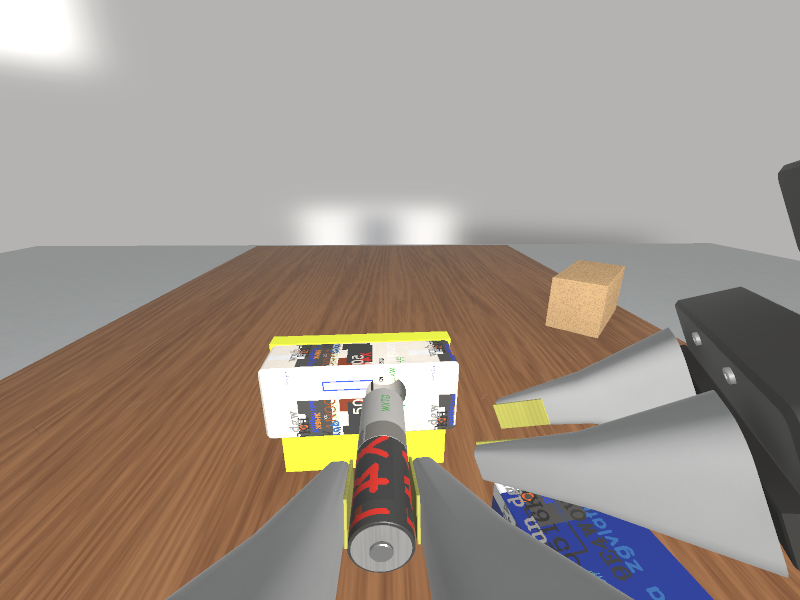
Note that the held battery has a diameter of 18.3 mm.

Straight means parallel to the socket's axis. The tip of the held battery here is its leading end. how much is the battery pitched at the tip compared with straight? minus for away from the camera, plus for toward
-2°
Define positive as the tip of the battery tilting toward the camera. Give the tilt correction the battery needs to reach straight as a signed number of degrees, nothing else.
2
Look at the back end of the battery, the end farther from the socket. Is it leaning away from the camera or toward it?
Toward it
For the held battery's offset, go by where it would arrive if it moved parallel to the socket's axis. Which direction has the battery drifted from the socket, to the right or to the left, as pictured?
It has drifted to the left.
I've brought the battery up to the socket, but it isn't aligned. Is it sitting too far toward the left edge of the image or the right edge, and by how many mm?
The left edge, 1.9 mm
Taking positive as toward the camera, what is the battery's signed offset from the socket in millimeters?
+0.9 mm
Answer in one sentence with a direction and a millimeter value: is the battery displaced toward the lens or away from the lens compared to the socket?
It is displaced 0.9 mm toward the lens.
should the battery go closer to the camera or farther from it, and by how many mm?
farther from the camera, 0.9 mm
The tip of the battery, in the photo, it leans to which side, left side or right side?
right
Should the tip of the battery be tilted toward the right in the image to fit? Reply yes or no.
no
